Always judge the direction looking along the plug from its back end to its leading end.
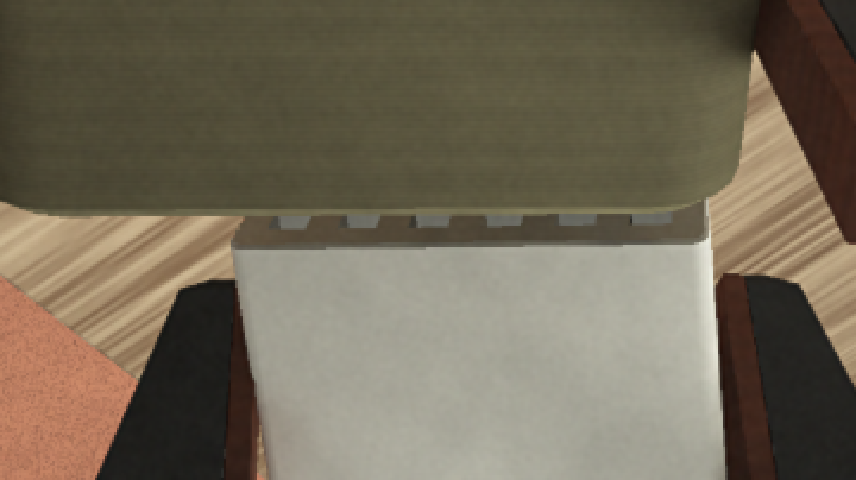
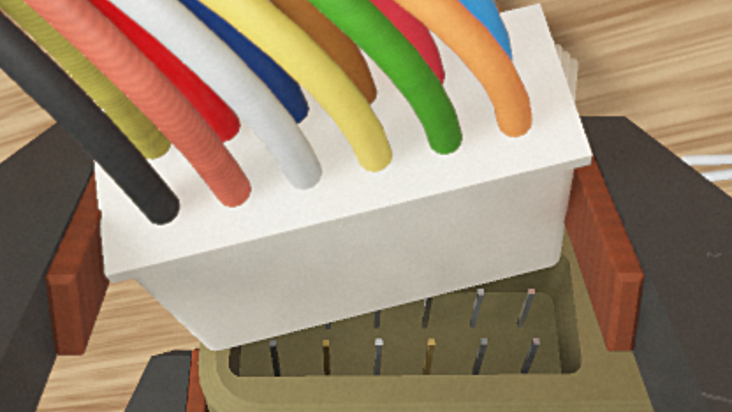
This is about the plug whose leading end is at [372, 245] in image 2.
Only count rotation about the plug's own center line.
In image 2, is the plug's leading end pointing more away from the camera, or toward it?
Away

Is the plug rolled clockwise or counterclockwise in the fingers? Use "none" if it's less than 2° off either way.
Counterclockwise
